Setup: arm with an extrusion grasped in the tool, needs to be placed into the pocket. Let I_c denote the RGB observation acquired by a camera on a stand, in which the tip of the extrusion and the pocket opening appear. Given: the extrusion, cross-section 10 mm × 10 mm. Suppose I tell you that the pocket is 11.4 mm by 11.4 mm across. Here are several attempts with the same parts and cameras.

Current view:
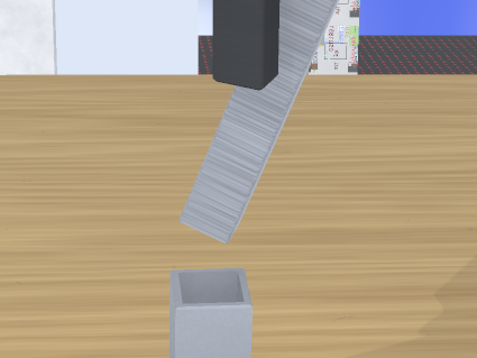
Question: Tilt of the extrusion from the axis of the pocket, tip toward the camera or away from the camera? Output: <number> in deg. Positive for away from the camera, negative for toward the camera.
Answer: 5.0

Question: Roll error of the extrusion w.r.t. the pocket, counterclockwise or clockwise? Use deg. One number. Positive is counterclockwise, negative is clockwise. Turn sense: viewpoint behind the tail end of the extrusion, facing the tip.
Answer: -21.0

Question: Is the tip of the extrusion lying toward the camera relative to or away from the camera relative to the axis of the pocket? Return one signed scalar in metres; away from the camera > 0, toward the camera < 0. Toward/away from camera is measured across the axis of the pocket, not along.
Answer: 0.0049

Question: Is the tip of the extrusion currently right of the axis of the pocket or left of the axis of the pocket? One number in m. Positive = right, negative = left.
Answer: -0.0004

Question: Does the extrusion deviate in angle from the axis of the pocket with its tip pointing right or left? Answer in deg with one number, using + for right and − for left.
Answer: -18.7

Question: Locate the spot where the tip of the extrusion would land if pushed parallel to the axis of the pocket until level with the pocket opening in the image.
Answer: [208, 273]

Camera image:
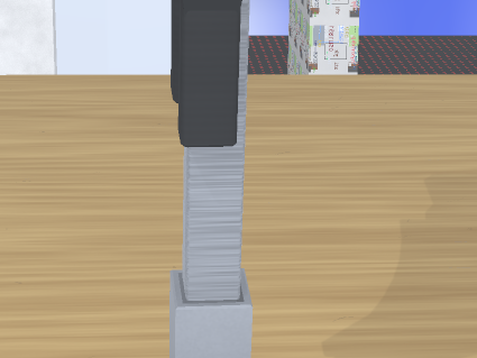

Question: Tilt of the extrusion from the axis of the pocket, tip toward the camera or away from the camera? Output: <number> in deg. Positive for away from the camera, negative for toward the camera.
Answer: 0.0

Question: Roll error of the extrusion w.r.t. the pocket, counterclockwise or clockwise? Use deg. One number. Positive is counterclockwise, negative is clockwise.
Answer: 0.0

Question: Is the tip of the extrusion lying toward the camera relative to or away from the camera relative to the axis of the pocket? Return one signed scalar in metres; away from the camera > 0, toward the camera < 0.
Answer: 0.0000

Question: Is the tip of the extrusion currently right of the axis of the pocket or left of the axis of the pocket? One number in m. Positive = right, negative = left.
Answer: 0.0000

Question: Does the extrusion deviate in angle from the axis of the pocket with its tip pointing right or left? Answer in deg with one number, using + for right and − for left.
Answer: 0.0

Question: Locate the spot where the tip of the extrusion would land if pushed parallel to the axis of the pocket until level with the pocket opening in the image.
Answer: [210, 287]

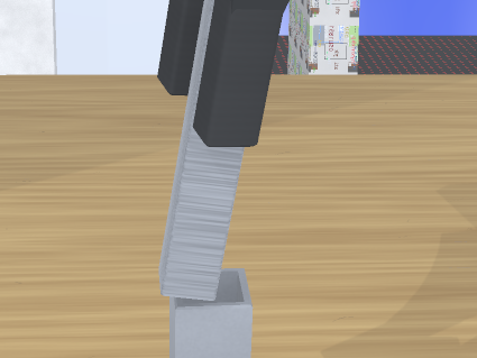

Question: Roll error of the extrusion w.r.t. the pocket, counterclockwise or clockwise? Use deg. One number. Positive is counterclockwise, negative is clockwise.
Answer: -1.3

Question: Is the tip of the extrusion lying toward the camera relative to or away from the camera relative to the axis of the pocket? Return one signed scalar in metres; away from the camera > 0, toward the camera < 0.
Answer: -0.0057

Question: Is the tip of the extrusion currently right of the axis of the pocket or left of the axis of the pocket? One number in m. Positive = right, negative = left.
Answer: -0.0044

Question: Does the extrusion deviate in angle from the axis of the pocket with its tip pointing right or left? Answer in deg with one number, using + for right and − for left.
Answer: -8.1

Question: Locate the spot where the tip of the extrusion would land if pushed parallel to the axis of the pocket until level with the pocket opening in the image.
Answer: [186, 302]

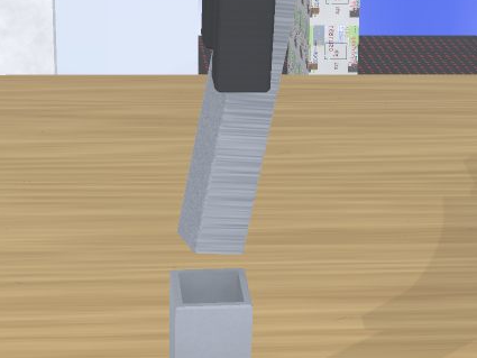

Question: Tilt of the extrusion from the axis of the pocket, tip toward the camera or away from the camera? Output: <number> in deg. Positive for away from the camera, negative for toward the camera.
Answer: -6.6

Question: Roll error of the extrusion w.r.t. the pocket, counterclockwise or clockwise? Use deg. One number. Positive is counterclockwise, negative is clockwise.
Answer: 15.5

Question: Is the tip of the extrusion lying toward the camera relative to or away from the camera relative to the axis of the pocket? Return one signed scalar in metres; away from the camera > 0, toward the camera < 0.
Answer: 0.0038

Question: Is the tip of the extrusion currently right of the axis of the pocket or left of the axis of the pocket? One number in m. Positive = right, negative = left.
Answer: -0.0004

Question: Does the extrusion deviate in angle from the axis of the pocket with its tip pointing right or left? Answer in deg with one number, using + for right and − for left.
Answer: -9.5

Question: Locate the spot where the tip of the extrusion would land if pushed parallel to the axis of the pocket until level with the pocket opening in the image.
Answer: [208, 276]

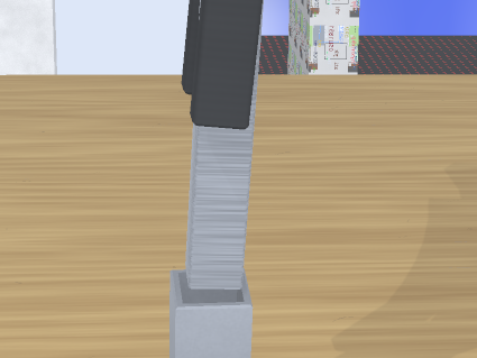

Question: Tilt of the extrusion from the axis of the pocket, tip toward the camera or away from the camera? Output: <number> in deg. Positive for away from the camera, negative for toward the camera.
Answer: -1.0

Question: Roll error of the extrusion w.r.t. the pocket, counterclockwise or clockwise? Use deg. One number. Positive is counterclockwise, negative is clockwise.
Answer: -0.9

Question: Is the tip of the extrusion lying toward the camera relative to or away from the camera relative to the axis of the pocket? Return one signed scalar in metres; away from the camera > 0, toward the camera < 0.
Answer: 0.0014

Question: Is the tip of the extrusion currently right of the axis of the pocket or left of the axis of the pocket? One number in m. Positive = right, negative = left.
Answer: 0.0005

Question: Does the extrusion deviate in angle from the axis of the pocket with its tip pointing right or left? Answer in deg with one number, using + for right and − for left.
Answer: -2.0

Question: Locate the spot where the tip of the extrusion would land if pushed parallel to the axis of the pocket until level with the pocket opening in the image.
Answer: [213, 283]

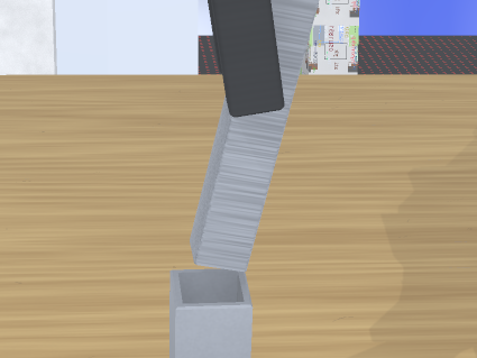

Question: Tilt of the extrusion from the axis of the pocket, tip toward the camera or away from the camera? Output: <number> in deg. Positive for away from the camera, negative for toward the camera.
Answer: -1.9

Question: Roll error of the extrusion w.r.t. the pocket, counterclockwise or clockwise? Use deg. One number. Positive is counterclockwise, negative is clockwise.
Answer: 1.0

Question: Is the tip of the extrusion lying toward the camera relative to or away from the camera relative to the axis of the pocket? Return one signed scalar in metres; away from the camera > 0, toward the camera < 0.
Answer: 0.0035

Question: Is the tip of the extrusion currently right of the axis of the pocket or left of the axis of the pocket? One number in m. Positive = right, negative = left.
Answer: 0.0012

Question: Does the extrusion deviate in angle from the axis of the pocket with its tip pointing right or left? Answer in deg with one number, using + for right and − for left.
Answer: -11.5

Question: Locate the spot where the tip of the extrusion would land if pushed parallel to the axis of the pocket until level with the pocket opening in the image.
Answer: [217, 277]
